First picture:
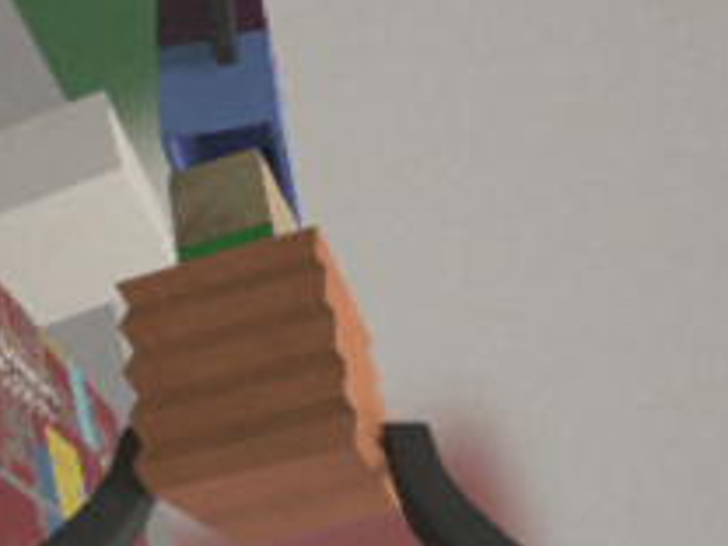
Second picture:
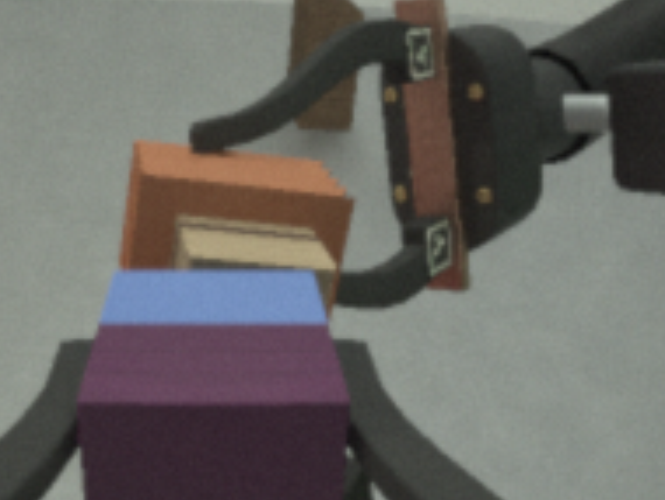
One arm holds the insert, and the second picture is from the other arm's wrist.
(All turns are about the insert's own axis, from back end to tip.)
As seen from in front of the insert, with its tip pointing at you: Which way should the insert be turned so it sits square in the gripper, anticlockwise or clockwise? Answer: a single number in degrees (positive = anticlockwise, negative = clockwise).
15
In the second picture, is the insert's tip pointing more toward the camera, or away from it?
Toward
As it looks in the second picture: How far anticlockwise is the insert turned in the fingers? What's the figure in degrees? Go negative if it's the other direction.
-15
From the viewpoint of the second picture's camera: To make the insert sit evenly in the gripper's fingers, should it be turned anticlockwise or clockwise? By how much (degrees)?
Anticlockwise, 15°
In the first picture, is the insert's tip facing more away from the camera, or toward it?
Away
